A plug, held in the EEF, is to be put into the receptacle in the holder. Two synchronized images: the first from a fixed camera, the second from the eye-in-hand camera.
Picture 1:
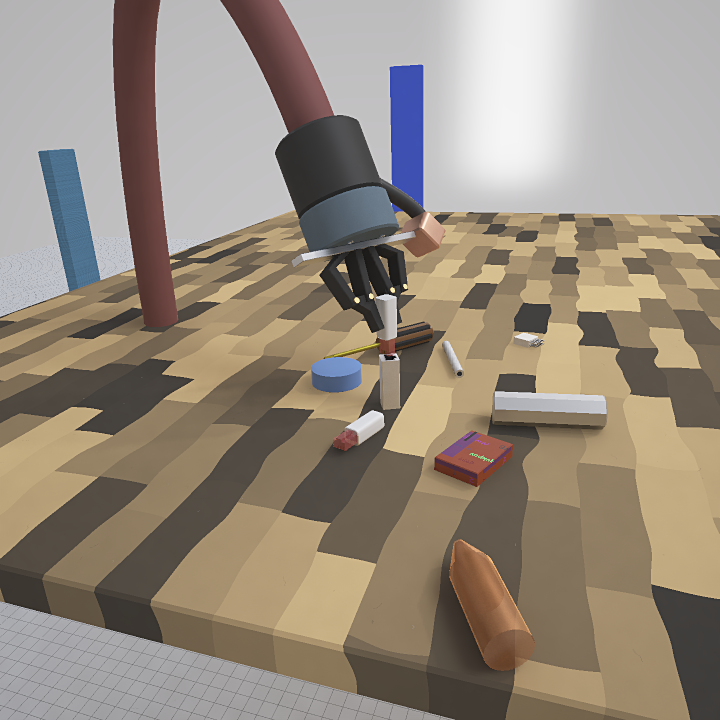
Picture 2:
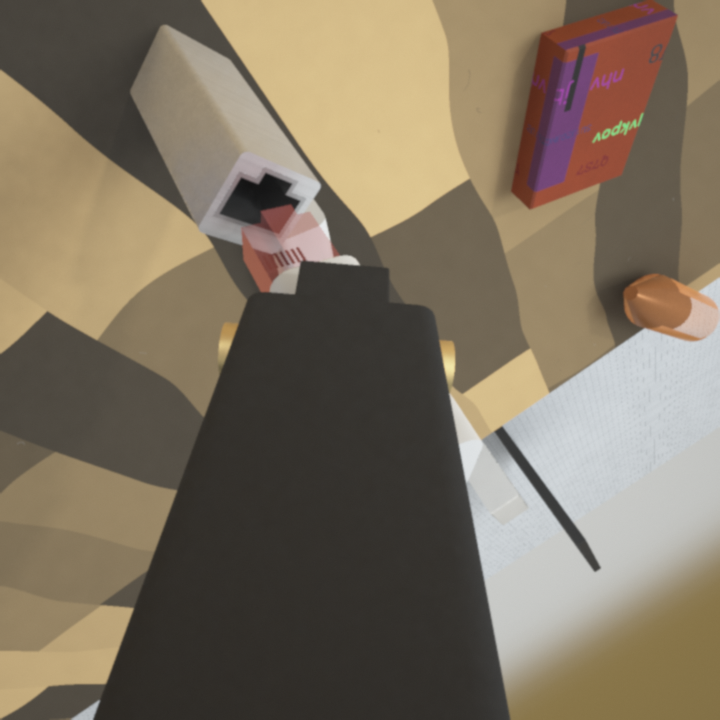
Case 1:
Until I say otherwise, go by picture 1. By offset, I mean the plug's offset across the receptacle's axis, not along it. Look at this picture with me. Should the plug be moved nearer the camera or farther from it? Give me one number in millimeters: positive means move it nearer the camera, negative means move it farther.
-2.5 mm
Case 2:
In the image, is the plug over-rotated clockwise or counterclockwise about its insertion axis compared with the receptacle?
counterclockwise
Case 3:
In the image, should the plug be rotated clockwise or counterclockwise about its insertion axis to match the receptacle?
clockwise
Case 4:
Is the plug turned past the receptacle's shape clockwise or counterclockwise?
counterclockwise
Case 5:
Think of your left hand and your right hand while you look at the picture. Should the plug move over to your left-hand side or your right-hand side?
It should move over to the right-hand side.
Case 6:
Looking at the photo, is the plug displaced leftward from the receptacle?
Yes
